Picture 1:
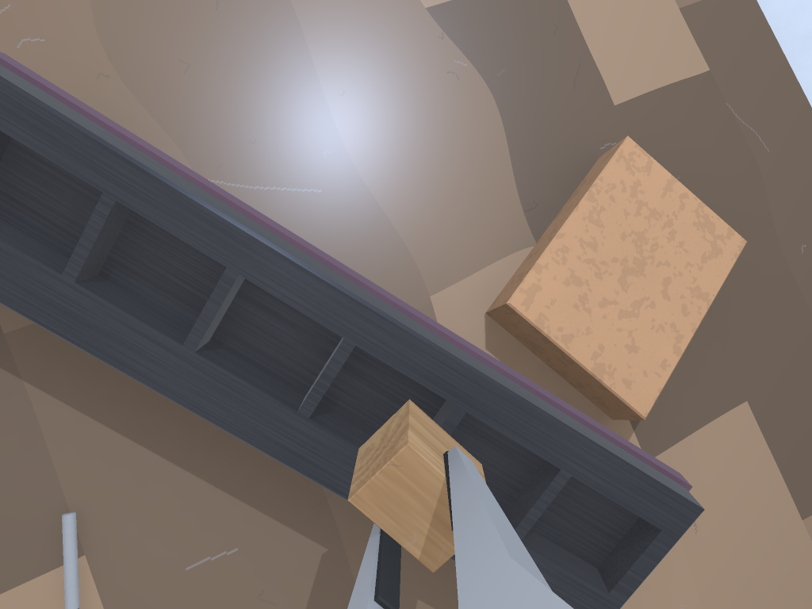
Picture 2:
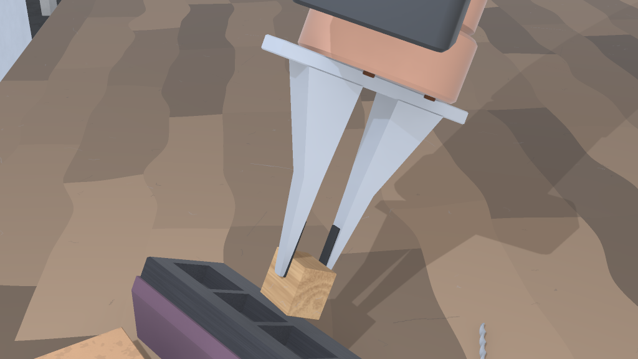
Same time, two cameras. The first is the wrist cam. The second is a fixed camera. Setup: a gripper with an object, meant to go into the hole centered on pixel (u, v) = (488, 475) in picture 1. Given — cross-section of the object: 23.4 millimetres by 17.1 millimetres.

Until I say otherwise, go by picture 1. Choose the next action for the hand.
Twist the object 11° counterclockwise, as seen from its rear end. Move the object 15.9 mm right and 14.0 mm away from the camera. Then slide it straight in.
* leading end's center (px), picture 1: (420, 455)
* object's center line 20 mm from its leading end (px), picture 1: (421, 505)
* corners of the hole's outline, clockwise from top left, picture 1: (466, 412), (561, 469), (510, 535), (417, 481)
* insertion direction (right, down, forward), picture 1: [0.01, -0.22, 0.98]
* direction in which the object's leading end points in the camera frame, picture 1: [0.02, -0.22, 0.98]
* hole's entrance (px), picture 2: (250, 307)
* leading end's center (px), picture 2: (288, 306)
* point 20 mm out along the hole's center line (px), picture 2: (265, 266)
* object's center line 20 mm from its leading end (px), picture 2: (305, 263)
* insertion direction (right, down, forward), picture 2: [-0.35, 0.93, 0.13]
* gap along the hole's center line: 10.9 mm
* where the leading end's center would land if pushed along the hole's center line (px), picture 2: (280, 328)
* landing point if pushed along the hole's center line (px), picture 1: (419, 434)
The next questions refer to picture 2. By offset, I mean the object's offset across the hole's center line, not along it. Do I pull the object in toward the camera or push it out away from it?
Push it out away from the camera, 14.1 mm.
